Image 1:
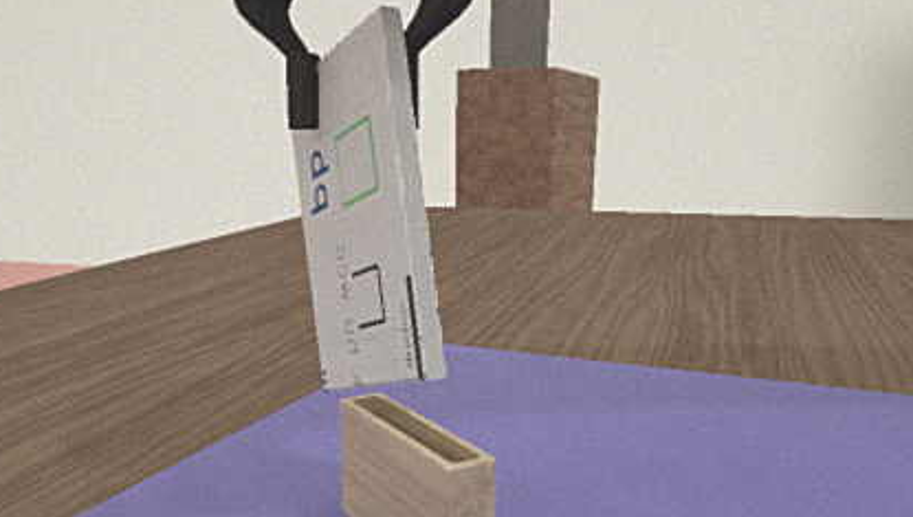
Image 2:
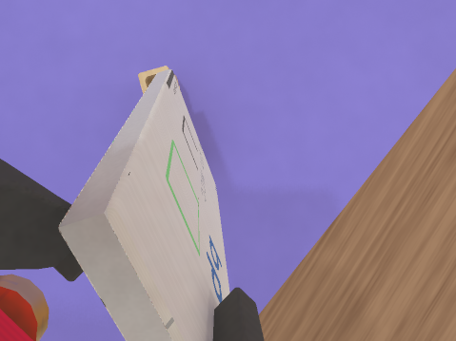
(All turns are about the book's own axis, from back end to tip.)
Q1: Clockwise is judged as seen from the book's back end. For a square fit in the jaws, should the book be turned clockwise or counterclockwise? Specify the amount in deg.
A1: 28.9 deg counterclockwise
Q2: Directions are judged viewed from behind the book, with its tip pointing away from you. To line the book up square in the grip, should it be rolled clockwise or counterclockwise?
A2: counterclockwise
